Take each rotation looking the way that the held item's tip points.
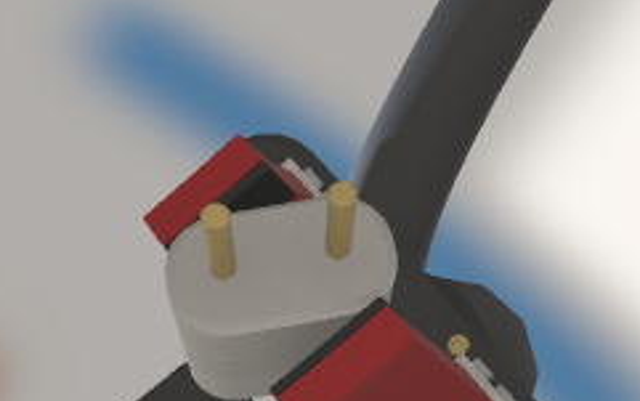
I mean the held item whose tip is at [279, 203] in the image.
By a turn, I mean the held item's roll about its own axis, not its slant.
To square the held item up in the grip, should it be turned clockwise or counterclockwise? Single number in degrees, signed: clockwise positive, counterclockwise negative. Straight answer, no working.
26
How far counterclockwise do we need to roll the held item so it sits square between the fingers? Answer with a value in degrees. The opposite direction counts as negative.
-26
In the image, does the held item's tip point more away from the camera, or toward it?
toward
